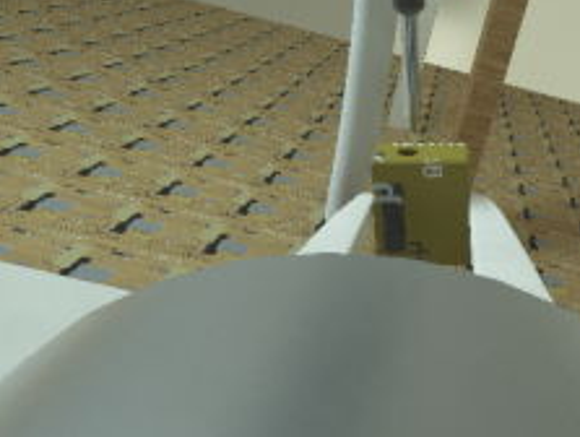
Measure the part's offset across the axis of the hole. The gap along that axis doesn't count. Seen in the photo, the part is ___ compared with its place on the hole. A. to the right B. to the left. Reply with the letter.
A
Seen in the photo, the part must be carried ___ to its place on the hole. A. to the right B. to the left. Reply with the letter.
B
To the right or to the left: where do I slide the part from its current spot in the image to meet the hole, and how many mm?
To the left, 1 mm
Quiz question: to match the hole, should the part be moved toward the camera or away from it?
Toward it
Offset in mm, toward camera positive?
-14 mm
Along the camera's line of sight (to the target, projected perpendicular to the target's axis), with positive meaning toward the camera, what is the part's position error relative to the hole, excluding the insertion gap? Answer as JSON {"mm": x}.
{"mm": -14}
